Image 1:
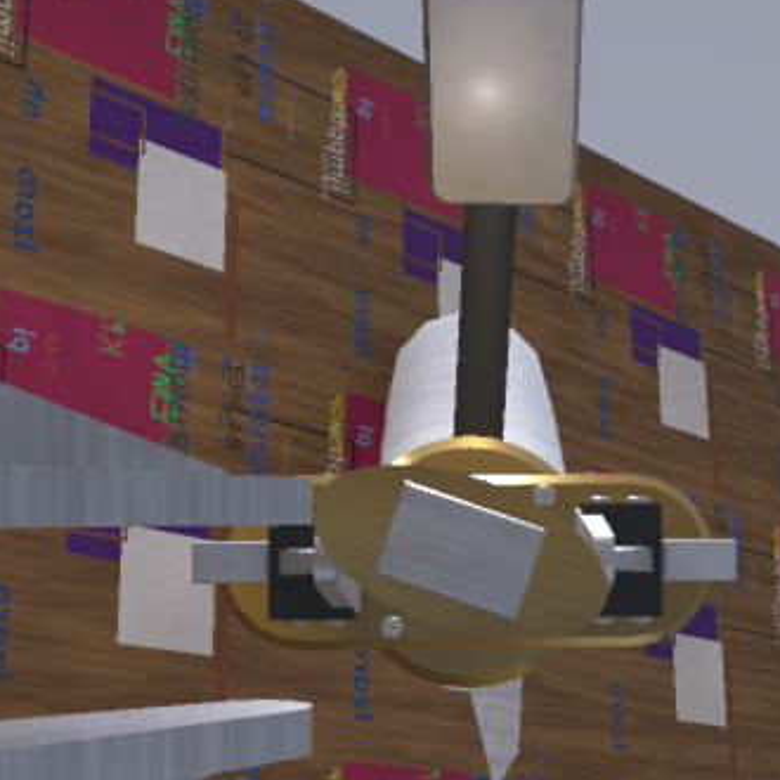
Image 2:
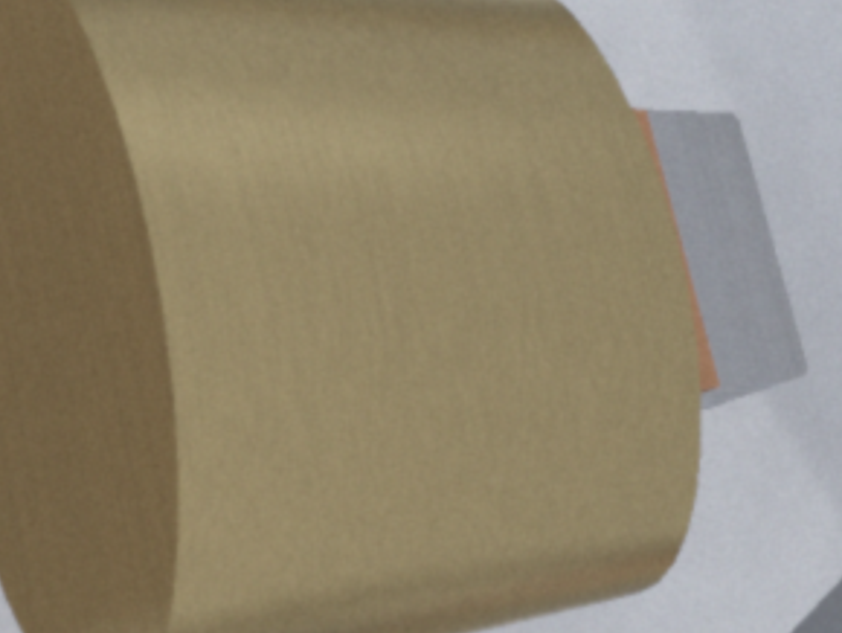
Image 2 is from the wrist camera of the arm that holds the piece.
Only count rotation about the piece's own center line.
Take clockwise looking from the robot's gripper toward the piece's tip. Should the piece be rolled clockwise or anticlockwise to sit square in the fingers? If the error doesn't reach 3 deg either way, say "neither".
Clockwise
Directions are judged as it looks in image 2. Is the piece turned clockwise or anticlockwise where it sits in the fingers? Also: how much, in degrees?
19 deg anticlockwise
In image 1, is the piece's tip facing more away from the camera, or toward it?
Toward
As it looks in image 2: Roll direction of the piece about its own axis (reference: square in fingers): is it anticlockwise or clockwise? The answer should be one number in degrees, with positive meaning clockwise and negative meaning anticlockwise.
-19
